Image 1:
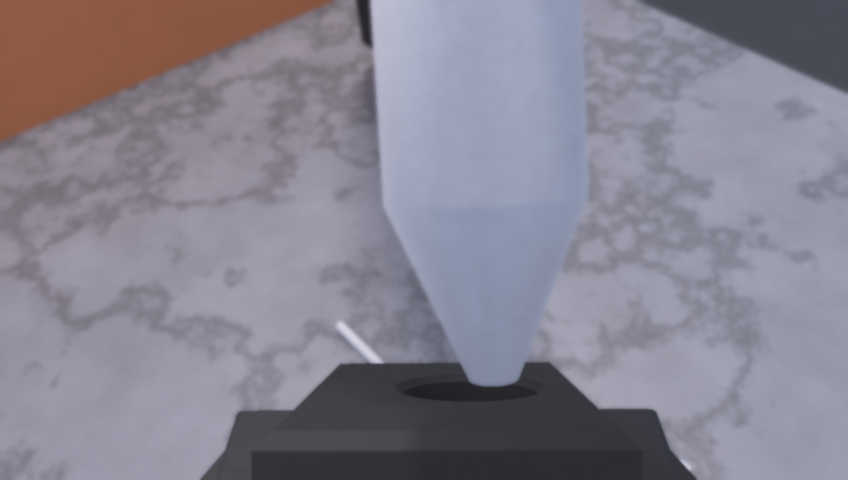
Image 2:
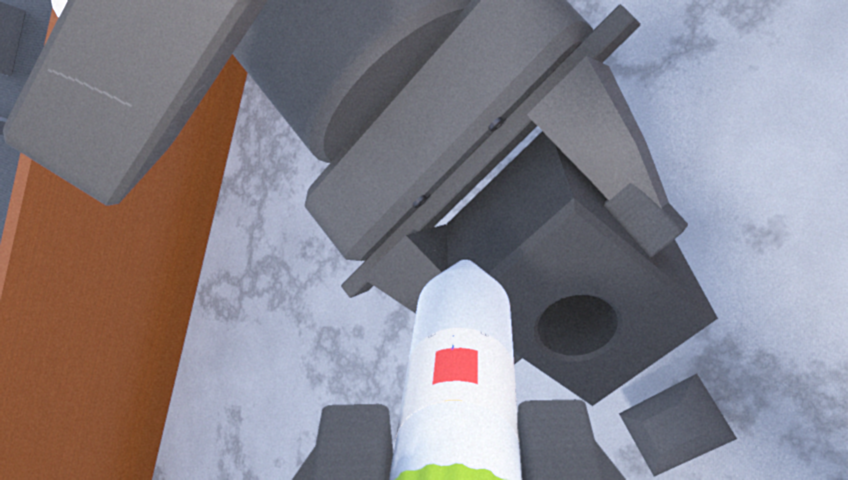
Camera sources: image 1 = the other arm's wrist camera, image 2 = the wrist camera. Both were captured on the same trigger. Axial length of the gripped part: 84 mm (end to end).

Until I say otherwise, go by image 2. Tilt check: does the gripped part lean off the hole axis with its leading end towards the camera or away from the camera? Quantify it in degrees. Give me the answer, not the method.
Away, 7°
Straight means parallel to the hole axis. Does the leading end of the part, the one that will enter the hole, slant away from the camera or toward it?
away
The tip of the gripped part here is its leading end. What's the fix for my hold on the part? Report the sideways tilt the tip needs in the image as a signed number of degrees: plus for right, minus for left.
-2°
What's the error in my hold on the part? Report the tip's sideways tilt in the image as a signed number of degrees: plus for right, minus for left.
2°
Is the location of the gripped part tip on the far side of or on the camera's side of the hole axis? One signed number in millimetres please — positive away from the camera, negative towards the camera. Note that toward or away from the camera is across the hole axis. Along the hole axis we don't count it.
-33.5
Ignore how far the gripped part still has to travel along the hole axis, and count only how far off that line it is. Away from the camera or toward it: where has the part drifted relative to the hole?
Toward it
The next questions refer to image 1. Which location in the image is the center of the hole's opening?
[469, 386]
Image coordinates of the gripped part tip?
[493, 378]
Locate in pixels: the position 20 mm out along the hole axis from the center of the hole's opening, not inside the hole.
[467, 267]
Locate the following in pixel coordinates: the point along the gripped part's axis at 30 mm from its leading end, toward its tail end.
[479, 89]
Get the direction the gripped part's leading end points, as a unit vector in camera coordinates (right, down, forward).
[0.06, 1.00, 0.08]
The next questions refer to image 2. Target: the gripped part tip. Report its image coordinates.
[465, 269]
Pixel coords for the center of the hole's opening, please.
[578, 329]
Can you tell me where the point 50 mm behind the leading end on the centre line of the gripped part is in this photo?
[459, 401]
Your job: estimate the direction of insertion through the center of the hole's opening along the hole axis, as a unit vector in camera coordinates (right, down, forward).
[0.01, -0.54, 0.84]
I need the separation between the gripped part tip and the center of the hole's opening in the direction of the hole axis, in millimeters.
8.6 mm
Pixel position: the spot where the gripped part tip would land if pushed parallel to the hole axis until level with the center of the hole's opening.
[464, 249]
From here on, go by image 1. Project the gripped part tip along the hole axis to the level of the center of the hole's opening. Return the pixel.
[494, 461]
